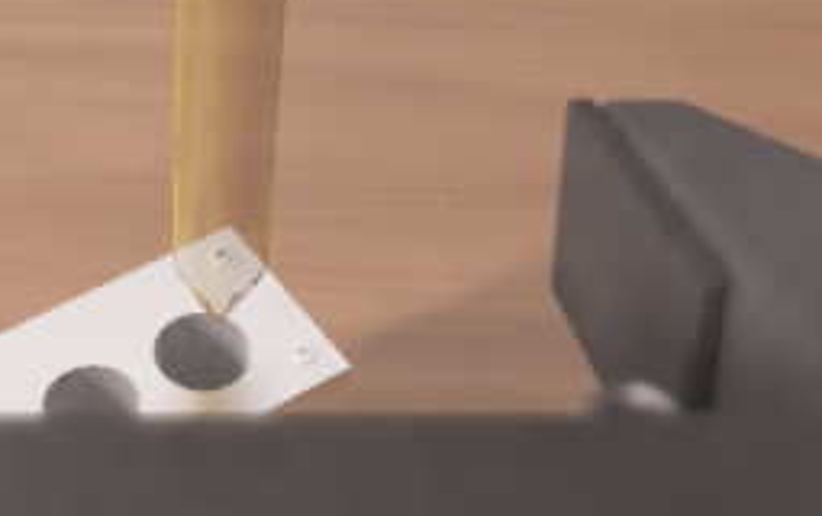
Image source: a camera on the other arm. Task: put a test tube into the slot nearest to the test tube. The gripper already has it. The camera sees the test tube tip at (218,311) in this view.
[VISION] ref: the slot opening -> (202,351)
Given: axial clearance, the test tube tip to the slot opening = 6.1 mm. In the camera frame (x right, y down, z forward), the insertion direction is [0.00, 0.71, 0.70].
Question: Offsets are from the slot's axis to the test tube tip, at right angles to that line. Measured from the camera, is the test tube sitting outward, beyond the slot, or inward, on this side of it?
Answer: Outward

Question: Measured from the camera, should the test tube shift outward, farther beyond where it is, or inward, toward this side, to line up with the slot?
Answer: Inward
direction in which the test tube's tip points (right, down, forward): [0.00, 0.71, 0.70]
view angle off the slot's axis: 37 deg
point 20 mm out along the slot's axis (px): (204,271)
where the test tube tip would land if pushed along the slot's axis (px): (217,334)
